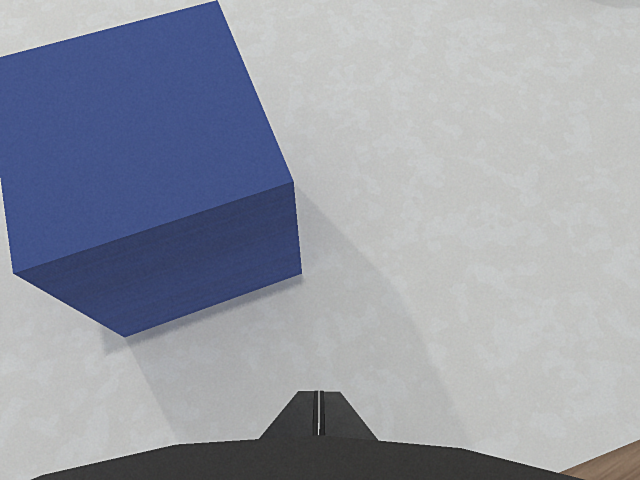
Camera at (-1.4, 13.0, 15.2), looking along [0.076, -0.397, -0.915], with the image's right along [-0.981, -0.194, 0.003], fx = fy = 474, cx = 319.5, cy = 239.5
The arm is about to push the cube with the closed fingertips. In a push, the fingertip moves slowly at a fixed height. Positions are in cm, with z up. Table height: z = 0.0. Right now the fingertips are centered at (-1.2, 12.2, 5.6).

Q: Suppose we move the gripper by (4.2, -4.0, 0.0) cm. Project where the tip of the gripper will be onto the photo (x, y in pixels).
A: (177, 188)

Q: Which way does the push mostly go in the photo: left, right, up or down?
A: up

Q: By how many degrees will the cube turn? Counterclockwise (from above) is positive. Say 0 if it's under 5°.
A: 0
